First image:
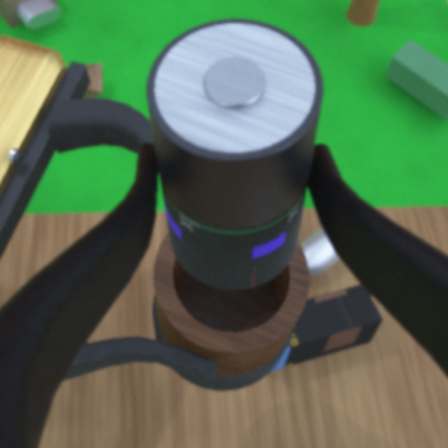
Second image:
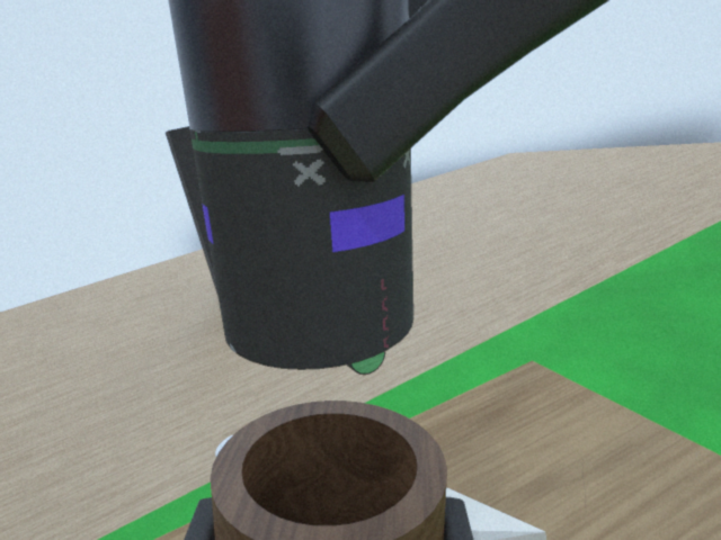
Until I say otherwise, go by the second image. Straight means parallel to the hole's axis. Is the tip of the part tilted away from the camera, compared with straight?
Yes

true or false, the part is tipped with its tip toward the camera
false

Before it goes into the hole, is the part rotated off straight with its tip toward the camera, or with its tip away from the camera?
It's rotated with its tip away from the camera.

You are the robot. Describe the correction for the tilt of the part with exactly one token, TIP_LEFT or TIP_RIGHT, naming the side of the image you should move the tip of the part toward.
TIP_LEFT

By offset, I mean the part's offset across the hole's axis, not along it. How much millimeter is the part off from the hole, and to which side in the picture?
2 mm to the left

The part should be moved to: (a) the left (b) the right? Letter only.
b

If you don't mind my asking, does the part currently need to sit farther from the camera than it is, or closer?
farther
